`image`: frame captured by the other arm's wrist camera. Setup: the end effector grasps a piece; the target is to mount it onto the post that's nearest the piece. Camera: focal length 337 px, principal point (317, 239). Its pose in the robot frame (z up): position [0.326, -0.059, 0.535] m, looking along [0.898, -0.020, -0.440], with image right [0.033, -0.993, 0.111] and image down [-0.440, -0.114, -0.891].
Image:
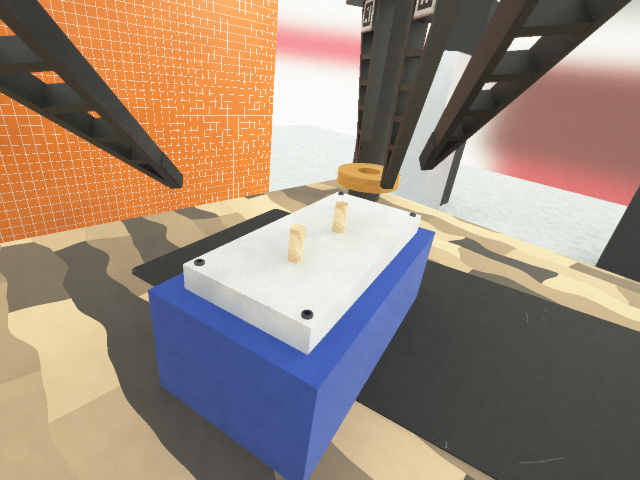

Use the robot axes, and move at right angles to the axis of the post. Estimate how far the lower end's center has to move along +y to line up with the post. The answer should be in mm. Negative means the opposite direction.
14
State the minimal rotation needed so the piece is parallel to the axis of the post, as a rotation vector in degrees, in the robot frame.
[2, 1, 0]
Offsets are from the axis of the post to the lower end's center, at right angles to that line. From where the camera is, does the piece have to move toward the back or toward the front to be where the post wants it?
front
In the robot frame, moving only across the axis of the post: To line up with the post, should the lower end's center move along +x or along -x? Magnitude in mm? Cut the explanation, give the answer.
4 mm -x
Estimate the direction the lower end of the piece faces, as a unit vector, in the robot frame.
[0.01, -0.04, -1.00]
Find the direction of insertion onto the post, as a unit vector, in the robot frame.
[0.00, 0.00, -1.00]
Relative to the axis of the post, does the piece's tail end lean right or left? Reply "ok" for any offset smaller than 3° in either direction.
ok
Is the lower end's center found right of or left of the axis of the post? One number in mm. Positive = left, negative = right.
-14
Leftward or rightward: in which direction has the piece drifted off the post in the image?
Rightward
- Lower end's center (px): (367, 183)
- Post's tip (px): (342, 203)
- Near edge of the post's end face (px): (341, 205)
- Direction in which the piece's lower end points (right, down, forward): [-0.07, 0.89, 0.45]
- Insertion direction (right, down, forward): [-0.11, 0.89, 0.44]
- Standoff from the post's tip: 14 mm
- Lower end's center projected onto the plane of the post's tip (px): (363, 204)
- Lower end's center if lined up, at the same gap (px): (345, 182)
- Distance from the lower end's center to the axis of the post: 15 mm
